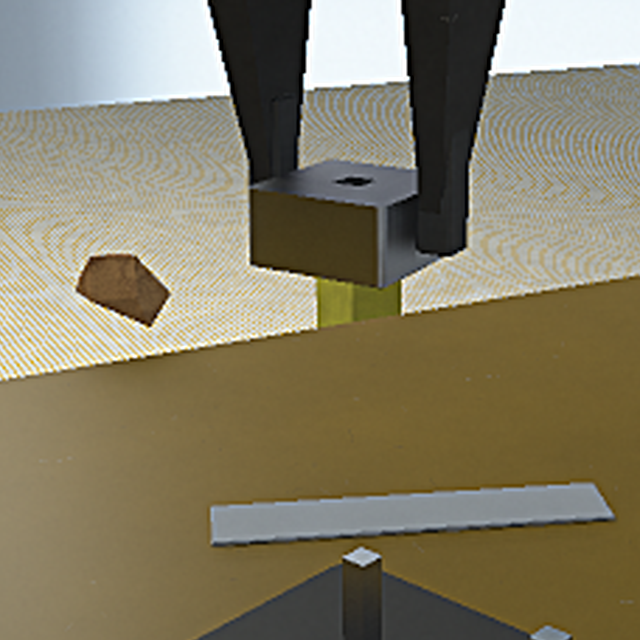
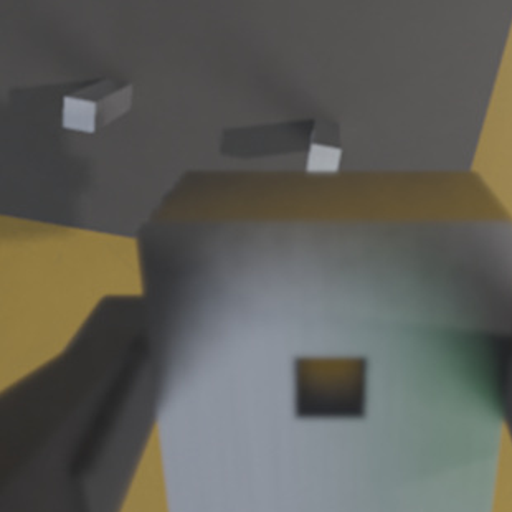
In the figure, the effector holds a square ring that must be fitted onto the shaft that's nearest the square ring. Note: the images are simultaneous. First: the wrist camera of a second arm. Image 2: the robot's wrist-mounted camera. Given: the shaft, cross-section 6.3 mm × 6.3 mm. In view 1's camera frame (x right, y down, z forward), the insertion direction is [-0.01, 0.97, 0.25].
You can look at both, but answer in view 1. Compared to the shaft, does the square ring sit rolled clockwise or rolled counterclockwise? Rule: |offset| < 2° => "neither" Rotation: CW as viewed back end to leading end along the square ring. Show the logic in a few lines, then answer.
Across its leading end, its midline runs from (290, 247) to (423, 269)
Matched to the shaft, that would run from (300, 244) to (414, 272)
So it's rolled about 11° counterclockwise
=> counterclockwise
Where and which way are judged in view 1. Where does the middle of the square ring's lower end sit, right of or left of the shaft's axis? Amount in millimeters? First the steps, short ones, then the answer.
Leading end at (355, 258), shaft at (362, 556)
Gap along the axis ≈ 69.8 mm
Pushed straight on, it lands at (356, 555)
Its miss has a component of 5.8 px left
Scale that way ≈ 4.42 px/mm
Offset = 5.8 / 4.42 = 1.3 mm
=> 1.3 mm left
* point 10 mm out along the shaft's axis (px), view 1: (362, 516)
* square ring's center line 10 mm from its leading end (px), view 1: (355, 212)
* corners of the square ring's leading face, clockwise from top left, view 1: (246, 265), (331, 230), (460, 250), (382, 289)
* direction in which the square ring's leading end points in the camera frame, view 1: [-0.01, 0.97, 0.25]
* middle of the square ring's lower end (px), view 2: (330, 308)
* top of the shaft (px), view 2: (323, 161)
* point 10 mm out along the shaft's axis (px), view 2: (323, 173)
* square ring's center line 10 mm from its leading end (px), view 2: (330, 351)
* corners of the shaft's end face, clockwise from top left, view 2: (311, 144), (341, 149), (335, 177), (306, 172)
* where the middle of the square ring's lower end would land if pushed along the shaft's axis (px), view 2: (330, 160)
